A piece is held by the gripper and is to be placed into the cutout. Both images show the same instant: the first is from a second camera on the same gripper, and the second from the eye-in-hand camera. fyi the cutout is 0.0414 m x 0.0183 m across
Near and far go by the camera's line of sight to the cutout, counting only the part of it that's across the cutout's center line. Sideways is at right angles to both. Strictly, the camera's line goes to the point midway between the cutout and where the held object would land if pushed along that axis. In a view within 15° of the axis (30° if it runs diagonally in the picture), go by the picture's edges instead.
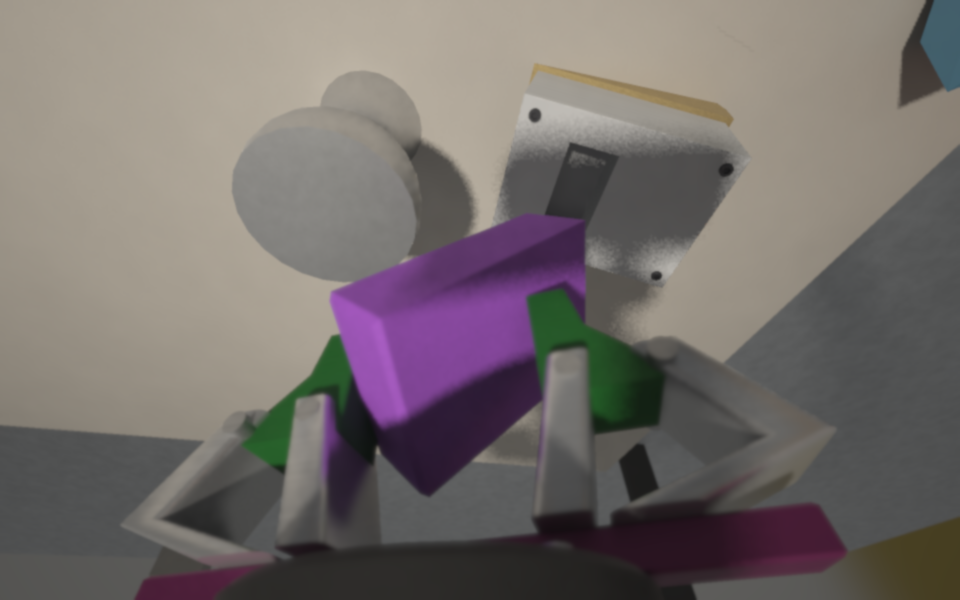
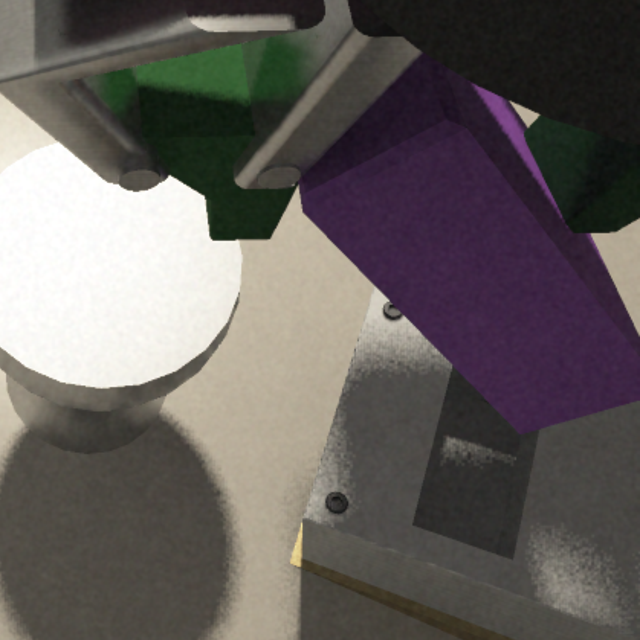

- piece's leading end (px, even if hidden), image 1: (559, 288)
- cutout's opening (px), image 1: (574, 200)
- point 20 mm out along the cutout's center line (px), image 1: (571, 225)
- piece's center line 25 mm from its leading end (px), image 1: (496, 327)
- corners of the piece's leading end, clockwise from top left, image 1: (533, 216), (583, 223), (584, 355), (541, 338)
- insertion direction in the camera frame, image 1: [0.23, -0.64, 0.73]
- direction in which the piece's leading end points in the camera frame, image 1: [0.72, -0.39, 0.58]
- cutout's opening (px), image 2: (483, 447)
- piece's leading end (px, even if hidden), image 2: (547, 302)
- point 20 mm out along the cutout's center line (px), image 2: (502, 413)
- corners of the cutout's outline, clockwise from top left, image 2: (456, 349), (551, 373), (513, 560), (412, 525)
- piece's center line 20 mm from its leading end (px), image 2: (488, 229)
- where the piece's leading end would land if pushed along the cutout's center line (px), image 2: (476, 435)
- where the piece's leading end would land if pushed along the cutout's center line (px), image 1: (572, 194)

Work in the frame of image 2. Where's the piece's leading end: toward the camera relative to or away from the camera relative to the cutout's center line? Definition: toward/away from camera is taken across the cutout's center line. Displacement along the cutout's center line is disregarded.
away

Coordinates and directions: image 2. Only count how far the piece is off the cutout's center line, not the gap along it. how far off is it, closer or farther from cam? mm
farther, 2 mm

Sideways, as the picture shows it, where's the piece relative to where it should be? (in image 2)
Too far left

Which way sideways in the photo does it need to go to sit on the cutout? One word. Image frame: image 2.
right

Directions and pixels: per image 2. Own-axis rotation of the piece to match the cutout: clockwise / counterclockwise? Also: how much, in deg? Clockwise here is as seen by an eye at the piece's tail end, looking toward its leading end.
clockwise, 25 deg

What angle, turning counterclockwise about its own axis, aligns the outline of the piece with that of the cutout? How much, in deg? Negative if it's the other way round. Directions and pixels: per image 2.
-25

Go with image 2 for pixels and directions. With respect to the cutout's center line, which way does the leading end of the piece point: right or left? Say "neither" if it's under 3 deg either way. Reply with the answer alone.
right

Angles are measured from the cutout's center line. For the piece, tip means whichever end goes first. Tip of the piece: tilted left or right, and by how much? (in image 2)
Right by 32°

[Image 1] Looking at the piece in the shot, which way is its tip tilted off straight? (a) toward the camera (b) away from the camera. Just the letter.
b

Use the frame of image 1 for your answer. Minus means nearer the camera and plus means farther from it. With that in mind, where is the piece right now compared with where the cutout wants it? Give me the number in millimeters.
-3 mm

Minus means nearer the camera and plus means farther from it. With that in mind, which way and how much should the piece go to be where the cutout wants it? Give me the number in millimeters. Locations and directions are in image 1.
+3 mm
